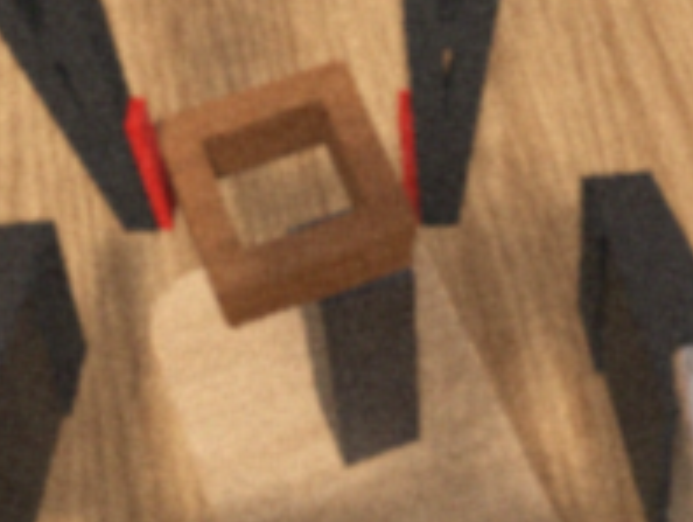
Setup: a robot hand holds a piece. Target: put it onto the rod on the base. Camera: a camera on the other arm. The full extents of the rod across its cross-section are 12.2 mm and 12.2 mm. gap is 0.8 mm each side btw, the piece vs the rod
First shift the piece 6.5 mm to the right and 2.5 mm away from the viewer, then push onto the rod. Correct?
Not yet. Swing the piece's back end 7 degrees away from the viewer, pivoting on its lower end. Then make that move, and slide it straight on.
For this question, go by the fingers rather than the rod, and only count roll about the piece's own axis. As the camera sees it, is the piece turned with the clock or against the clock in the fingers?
against
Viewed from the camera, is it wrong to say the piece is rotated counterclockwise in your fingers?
No
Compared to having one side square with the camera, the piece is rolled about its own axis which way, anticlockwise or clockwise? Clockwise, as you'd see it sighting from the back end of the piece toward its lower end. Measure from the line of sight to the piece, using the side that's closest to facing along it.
anticlockwise
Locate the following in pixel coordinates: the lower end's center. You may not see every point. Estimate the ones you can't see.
(288, 215)
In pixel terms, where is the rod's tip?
(350, 251)
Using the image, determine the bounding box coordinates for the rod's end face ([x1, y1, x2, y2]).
[285, 197, 415, 309]
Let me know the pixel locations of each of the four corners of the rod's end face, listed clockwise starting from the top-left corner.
(285, 229), (378, 197), (415, 274), (320, 309)
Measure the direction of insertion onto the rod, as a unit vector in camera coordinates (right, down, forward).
[0.04, 0.46, 0.89]
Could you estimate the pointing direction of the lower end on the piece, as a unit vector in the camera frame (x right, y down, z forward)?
[-0.01, 0.36, 0.93]
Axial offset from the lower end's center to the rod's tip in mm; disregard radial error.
13.0 mm
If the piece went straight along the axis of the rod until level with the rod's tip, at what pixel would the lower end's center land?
(299, 276)
